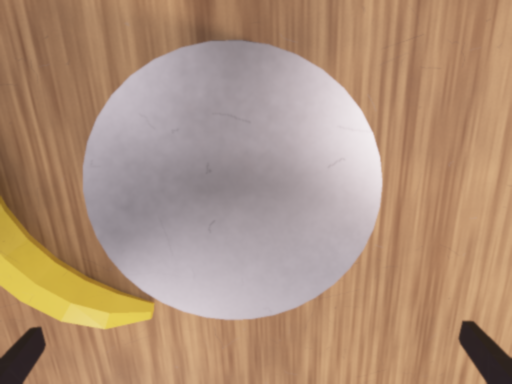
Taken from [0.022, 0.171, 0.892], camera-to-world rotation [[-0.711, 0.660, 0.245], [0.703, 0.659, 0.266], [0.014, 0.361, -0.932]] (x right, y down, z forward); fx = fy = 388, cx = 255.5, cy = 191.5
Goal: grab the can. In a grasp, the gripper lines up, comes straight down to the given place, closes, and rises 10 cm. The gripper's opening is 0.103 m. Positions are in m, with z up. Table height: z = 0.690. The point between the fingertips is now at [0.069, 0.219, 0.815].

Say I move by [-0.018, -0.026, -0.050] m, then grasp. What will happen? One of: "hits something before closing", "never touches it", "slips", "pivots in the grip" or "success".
success

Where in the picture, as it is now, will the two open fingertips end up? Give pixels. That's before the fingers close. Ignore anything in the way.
[82, 156] and [386, 153]

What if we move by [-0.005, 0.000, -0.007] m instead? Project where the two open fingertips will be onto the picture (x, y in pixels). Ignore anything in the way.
[68, 307] and [462, 301]

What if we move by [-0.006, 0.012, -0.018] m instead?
[121, 301] and [469, 296]
